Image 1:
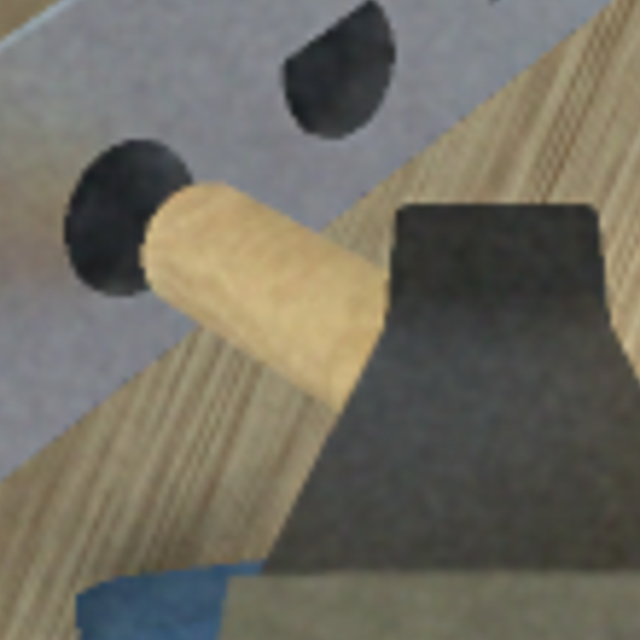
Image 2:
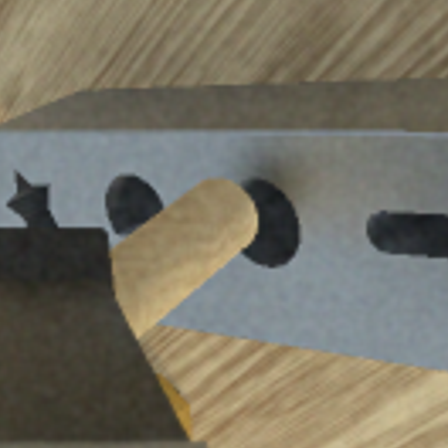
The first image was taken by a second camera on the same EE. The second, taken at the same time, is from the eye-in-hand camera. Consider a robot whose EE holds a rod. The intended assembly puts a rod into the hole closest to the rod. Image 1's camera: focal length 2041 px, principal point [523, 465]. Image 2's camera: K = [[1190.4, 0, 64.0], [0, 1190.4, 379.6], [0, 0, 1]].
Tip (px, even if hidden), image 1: [194, 242]
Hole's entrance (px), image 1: [132, 219]
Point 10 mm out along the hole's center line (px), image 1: [205, 249]
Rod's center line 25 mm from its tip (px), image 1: [354, 336]
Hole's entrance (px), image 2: [261, 223]
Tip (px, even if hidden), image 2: [227, 210]
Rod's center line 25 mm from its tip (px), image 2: [133, 286]
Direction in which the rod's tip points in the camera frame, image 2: [0.59, -0.49, 0.64]
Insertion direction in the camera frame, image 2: [0.70, -0.43, 0.57]
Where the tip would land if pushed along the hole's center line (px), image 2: [243, 202]
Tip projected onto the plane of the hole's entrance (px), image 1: [168, 231]
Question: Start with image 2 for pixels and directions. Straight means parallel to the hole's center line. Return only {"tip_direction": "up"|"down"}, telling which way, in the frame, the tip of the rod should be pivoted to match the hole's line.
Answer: {"tip_direction": "down"}
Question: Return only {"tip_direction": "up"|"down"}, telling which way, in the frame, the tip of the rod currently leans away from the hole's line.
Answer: {"tip_direction": "up"}
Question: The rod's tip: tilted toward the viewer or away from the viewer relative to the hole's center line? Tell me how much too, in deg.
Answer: Away, 6°
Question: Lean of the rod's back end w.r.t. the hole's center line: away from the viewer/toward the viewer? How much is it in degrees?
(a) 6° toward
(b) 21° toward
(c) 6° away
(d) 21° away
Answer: a
